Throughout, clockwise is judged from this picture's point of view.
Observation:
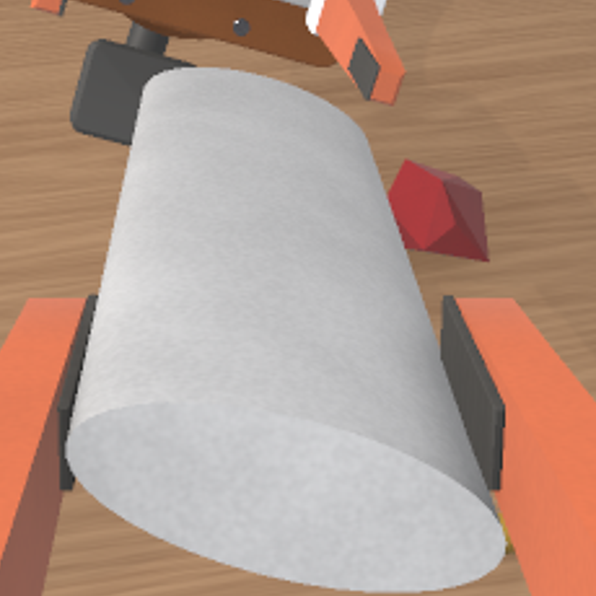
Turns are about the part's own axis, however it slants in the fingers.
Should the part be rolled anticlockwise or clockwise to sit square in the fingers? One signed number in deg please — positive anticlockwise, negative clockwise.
17
